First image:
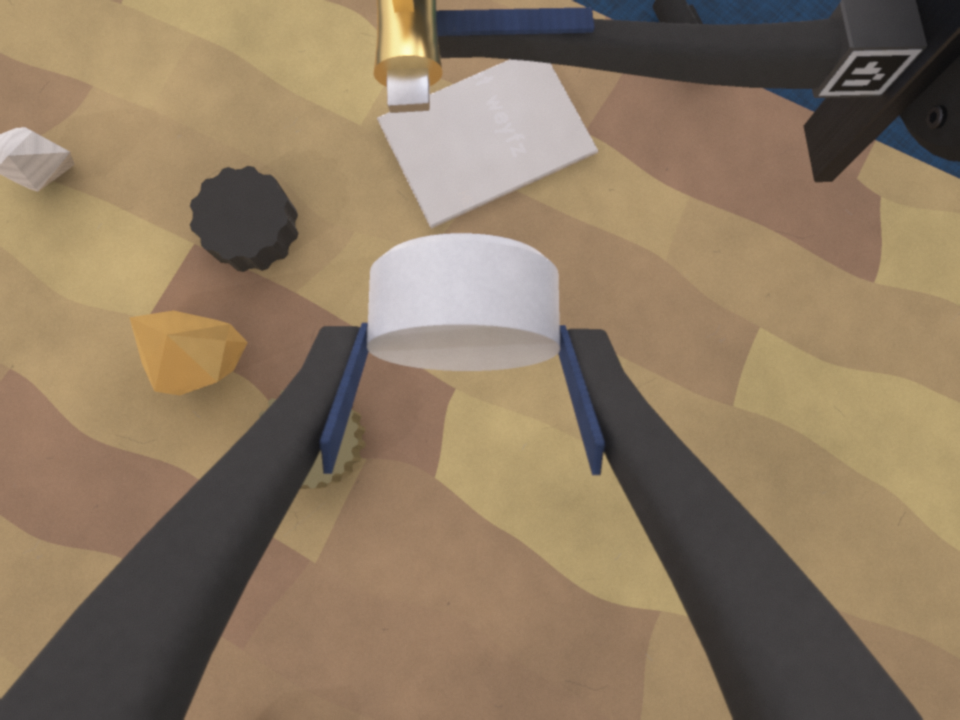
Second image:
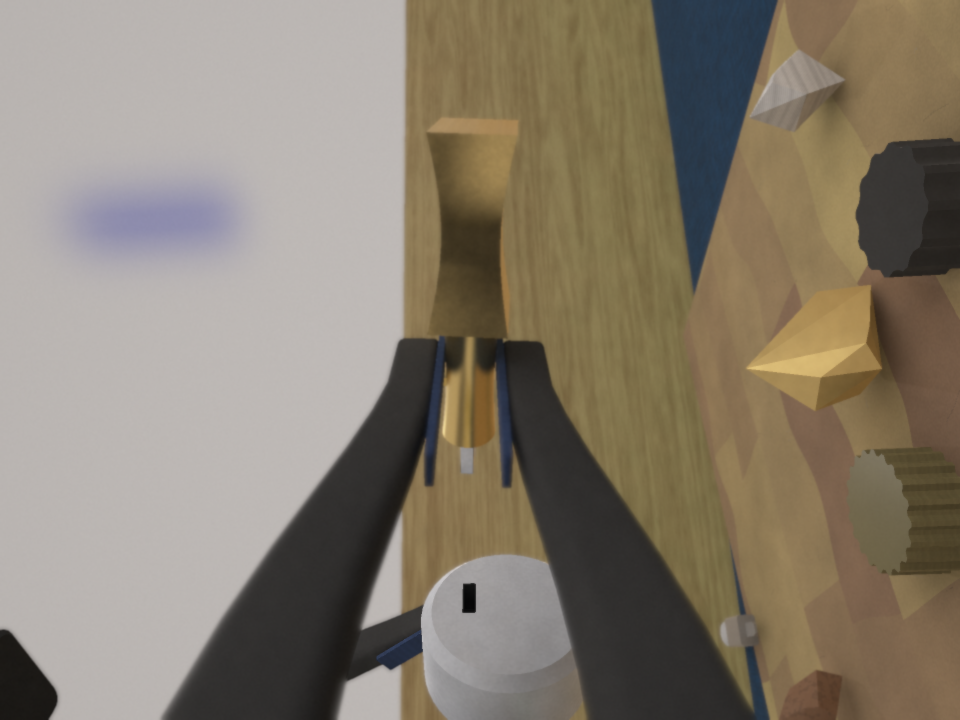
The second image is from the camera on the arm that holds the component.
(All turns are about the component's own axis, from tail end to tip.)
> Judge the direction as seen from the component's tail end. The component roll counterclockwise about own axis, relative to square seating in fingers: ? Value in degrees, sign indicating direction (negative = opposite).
-3
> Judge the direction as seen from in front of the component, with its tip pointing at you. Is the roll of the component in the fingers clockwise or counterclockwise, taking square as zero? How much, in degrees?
3° counterclockwise
